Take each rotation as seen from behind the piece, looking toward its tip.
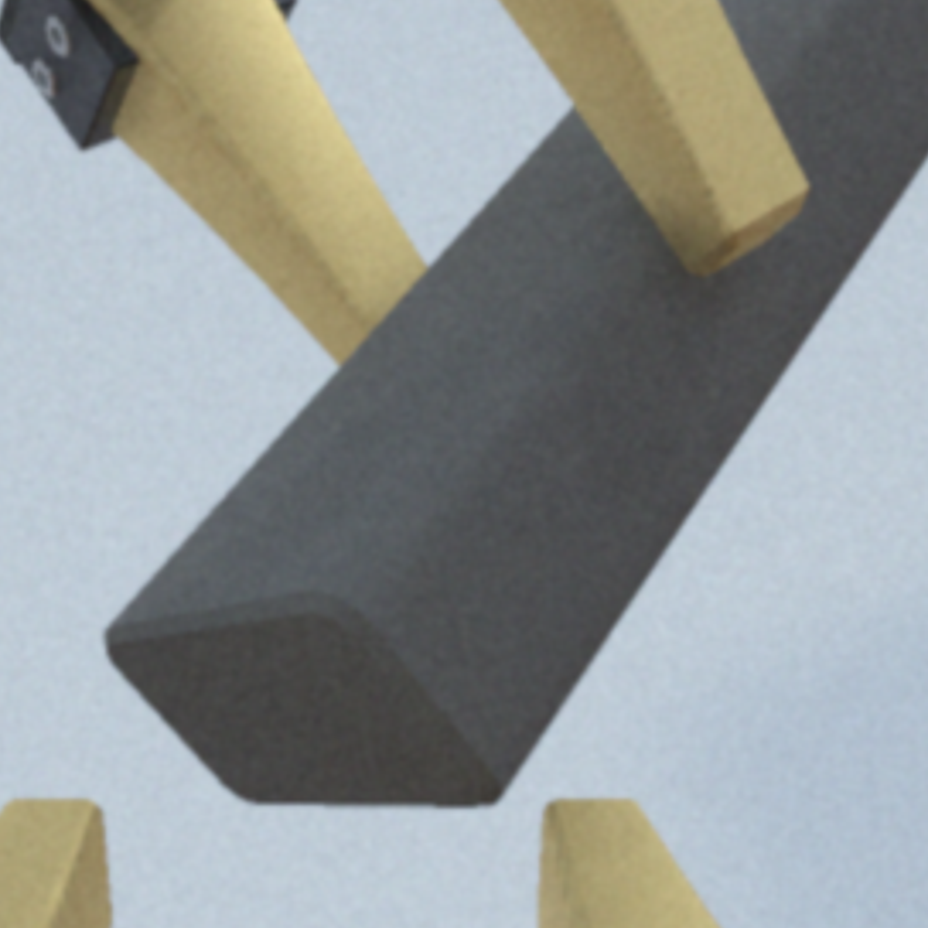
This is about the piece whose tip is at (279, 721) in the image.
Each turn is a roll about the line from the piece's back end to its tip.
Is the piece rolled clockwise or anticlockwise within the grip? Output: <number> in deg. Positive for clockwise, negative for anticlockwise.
-18
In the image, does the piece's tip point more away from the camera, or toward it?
Toward
